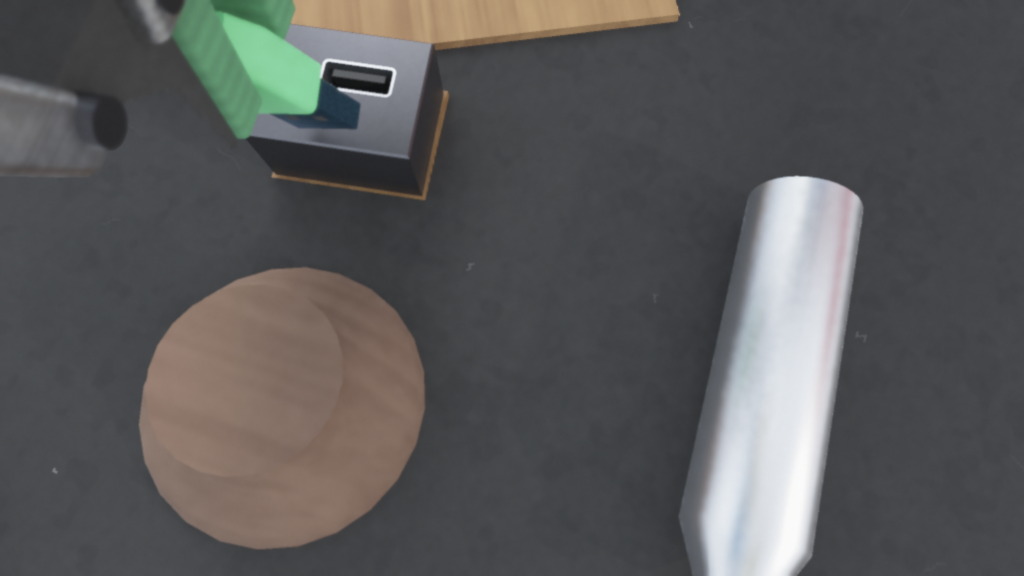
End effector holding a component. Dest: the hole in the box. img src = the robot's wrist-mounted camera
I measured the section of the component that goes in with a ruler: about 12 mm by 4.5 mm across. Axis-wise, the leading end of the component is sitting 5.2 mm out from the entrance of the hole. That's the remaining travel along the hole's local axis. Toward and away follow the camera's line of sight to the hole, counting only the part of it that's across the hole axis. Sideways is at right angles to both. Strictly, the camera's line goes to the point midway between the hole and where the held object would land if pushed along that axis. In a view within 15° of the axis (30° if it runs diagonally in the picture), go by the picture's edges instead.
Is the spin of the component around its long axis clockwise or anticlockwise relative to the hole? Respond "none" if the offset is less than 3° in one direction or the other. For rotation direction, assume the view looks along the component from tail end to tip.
none
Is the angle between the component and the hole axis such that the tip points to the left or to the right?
right
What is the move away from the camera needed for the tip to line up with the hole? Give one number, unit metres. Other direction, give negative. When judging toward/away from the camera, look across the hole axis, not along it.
0.0082
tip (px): [329, 116]
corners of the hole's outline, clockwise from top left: [325, 60], [394, 70], [388, 95], [319, 85]
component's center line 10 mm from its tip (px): [290, 94]
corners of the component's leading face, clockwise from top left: [302, 103], [361, 103], [358, 129], [298, 128]
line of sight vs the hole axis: 34°
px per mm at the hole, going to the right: 5.6
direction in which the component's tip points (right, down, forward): [0.34, 0.09, 0.94]
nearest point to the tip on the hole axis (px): [350, 61]
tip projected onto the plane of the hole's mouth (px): [337, 130]
